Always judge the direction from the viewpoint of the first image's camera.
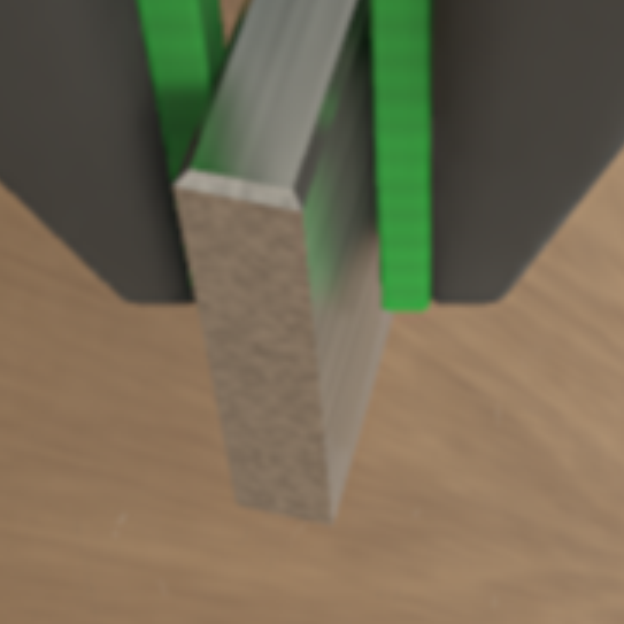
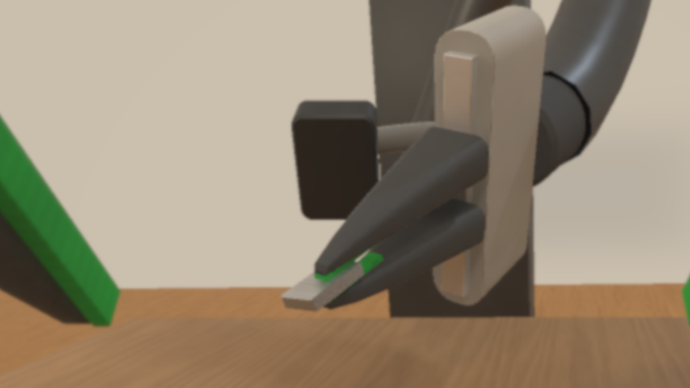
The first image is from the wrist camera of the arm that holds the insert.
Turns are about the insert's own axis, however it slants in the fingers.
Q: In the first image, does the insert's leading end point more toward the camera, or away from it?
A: away

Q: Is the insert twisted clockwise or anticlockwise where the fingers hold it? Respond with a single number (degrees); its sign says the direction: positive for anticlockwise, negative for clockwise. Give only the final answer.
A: -13

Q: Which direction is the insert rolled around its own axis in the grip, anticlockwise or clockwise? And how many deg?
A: 13° clockwise
